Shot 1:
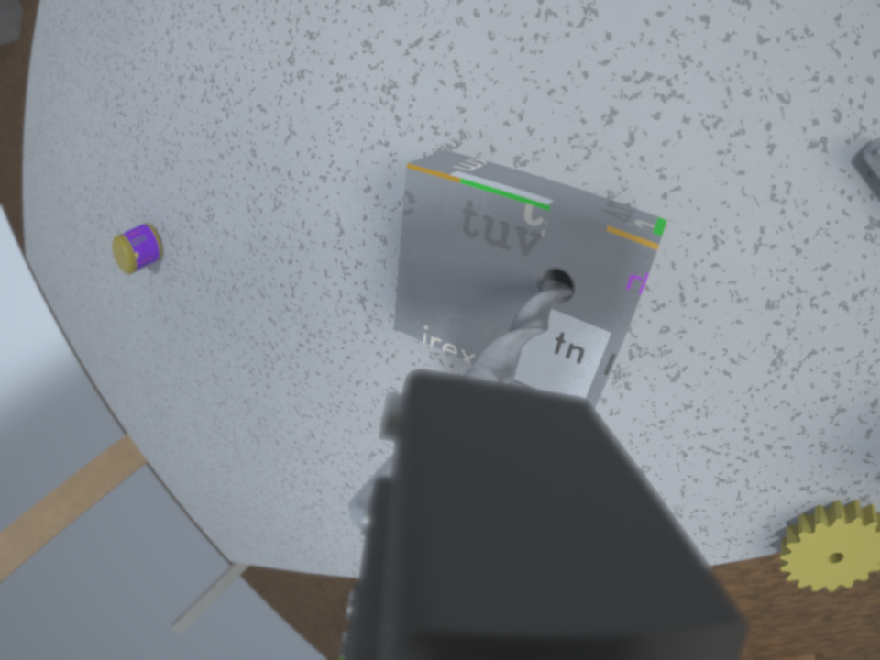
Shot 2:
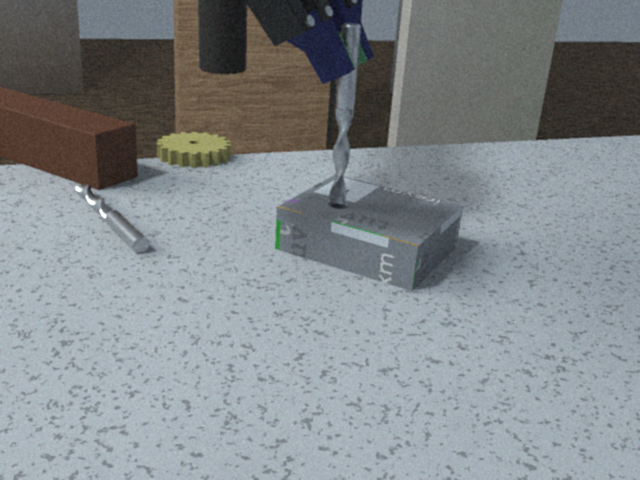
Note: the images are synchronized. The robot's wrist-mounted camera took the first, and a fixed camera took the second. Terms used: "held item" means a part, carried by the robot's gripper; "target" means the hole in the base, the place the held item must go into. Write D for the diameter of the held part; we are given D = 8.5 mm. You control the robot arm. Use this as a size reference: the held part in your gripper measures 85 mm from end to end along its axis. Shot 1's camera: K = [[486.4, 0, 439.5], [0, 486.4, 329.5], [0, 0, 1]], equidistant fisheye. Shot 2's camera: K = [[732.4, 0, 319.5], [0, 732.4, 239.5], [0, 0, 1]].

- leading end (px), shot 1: (557, 287)
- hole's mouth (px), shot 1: (555, 285)
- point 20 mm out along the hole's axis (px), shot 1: (530, 318)
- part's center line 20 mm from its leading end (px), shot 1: (532, 321)
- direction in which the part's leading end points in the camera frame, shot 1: [0.50, -0.47, 0.73]
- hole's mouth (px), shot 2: (339, 204)
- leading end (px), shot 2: (337, 201)
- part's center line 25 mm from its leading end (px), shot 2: (341, 153)
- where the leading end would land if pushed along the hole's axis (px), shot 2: (337, 204)
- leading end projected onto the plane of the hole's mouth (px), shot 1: (559, 285)
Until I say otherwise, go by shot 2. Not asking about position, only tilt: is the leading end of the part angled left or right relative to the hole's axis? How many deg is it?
0 degrees
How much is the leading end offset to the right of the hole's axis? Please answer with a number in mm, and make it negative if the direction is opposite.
-1.1
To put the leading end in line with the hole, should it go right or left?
right
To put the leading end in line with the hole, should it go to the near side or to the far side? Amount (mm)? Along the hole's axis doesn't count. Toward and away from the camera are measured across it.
0.1 mm to the near side
